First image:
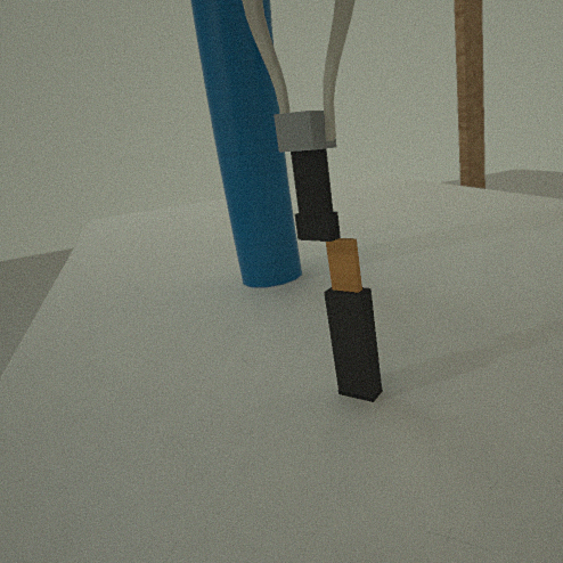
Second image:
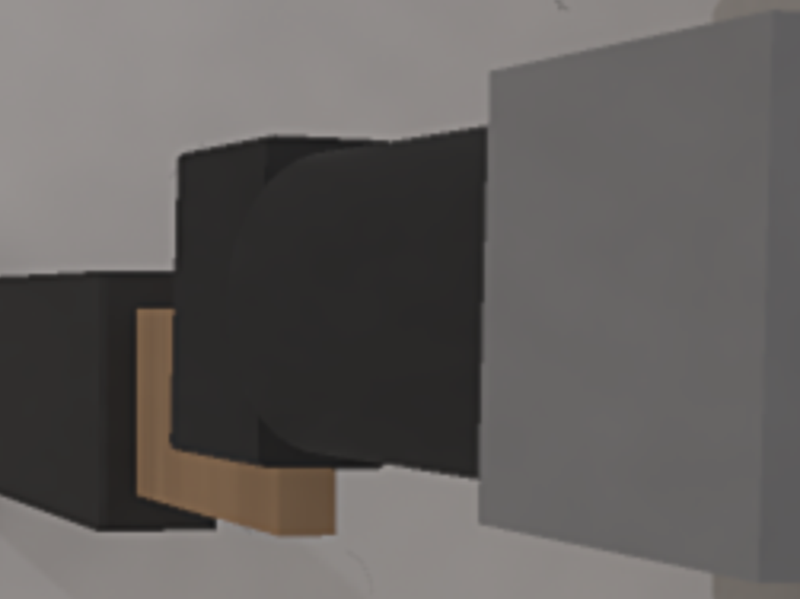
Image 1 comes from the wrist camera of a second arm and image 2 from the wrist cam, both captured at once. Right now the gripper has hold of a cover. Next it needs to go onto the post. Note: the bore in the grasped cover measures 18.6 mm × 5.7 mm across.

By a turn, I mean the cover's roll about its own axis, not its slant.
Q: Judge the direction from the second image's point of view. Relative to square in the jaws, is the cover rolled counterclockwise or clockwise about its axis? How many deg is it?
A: 2 deg clockwise

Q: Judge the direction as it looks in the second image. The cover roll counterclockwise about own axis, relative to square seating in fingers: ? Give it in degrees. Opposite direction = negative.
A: -2
